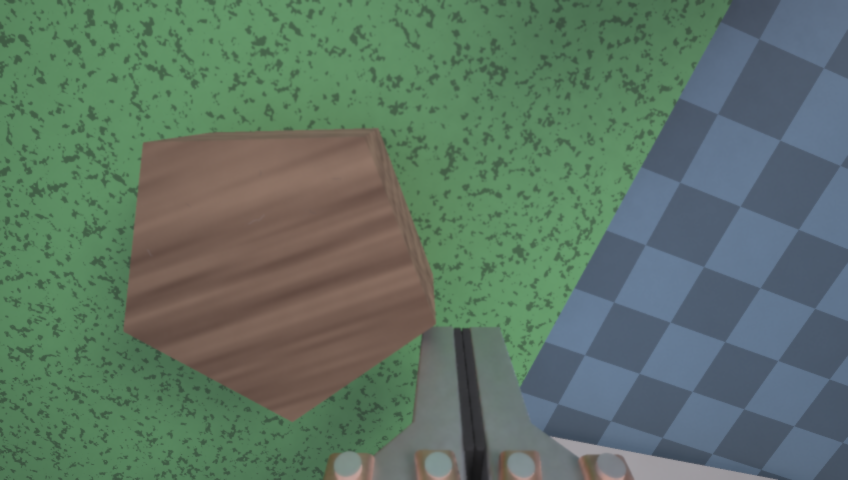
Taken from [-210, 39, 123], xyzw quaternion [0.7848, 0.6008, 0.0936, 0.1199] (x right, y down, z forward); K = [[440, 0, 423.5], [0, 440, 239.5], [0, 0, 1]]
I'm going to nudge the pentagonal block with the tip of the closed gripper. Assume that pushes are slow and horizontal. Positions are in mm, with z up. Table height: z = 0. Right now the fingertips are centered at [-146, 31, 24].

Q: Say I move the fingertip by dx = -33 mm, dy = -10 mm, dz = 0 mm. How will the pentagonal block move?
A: It slides, and turns counterclockwise by about 30° (seen from above).

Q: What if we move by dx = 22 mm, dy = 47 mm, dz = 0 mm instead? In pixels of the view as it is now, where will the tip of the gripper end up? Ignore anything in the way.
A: [652, 389]
